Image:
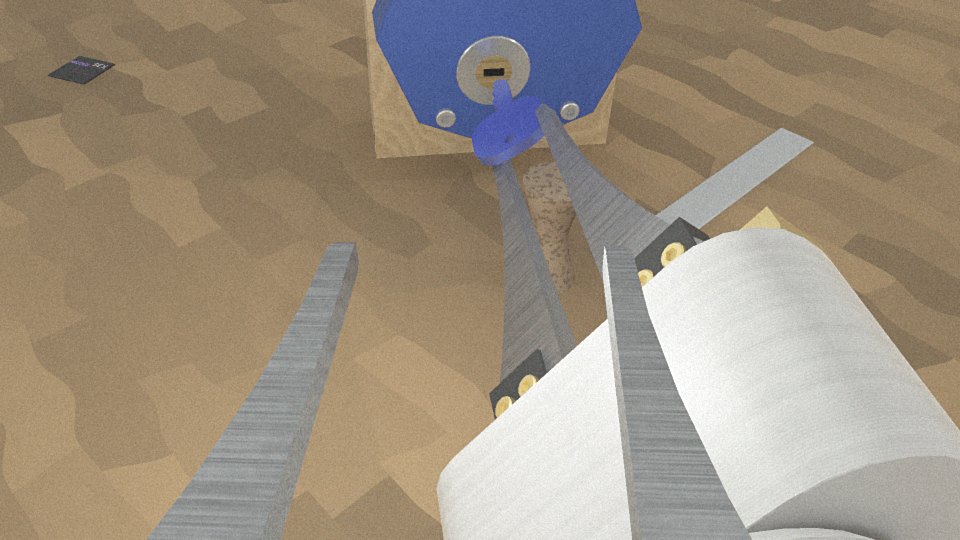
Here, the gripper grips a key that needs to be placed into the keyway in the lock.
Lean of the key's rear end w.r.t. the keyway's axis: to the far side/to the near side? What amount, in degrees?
4° to the near side

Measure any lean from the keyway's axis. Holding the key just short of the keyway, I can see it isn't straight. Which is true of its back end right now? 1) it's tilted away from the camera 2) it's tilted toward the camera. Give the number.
2

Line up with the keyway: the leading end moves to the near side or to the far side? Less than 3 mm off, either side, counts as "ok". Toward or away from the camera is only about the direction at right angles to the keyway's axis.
ok

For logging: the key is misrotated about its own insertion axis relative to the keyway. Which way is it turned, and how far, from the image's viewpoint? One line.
counterclockwise 32 degrees

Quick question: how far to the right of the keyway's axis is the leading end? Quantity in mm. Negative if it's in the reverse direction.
0.0

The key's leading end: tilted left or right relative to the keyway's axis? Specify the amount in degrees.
3° right

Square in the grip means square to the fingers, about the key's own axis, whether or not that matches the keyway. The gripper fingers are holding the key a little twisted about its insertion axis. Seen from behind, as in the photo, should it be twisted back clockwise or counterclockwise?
Counterclockwise

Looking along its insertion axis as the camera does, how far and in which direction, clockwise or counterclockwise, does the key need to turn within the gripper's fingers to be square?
It needs to turn 21° counterclockwise in the fingers.

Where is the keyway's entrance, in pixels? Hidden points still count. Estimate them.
[493, 72]

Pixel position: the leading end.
[497, 83]

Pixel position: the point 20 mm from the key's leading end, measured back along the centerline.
[505, 112]

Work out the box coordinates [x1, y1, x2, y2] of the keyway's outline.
[483, 67, 504, 76]

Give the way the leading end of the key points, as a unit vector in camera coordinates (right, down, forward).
[-0.10, -0.62, 0.78]

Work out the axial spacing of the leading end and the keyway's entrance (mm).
10.1

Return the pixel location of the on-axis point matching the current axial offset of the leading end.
[499, 87]

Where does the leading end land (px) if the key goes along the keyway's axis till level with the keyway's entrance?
[492, 68]
